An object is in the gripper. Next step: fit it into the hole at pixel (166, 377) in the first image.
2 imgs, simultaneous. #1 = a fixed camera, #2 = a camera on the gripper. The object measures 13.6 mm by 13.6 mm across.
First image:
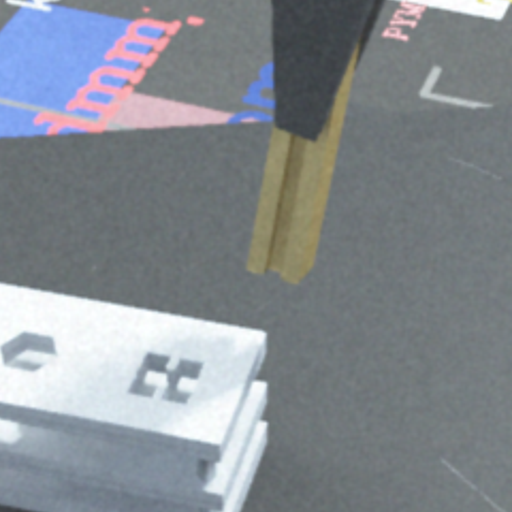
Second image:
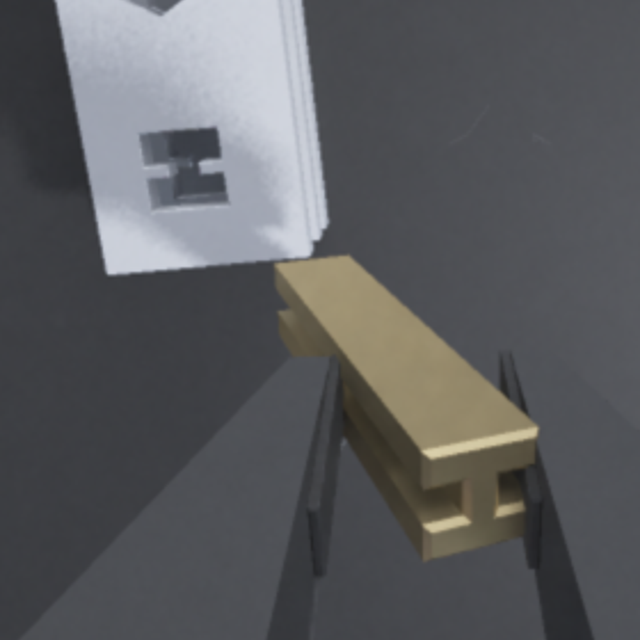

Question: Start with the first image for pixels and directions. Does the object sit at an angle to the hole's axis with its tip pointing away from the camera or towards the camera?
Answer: Towards
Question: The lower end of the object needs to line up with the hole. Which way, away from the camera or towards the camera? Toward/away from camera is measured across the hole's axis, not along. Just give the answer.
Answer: Towards
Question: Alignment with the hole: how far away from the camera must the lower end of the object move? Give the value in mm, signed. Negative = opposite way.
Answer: -16.8
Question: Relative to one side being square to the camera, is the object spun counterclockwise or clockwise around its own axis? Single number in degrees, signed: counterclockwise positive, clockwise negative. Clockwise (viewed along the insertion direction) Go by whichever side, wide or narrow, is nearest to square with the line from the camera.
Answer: -12.9
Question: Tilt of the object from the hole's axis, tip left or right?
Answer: Left
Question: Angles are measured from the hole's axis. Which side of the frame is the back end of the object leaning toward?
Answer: Right
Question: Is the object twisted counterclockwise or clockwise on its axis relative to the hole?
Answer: Clockwise
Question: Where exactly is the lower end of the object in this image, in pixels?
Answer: [279, 269]
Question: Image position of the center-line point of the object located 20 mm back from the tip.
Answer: [294, 194]
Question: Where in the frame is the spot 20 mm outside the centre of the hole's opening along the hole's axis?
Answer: [162, 317]
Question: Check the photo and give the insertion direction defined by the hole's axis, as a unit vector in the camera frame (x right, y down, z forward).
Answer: [-0.01, 0.66, 0.75]
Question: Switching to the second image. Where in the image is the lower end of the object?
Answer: [312, 294]
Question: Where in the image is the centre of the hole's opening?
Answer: [183, 170]
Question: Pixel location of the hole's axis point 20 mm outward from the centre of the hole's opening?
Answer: [154, 182]
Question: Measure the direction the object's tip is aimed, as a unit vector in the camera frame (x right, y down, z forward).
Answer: [-0.37, -0.30, 0.88]
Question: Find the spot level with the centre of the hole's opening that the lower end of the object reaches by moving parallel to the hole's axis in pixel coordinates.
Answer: [323, 270]
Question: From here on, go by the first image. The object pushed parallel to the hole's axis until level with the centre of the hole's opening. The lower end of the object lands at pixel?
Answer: [279, 328]
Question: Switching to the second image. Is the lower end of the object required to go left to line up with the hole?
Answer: Yes
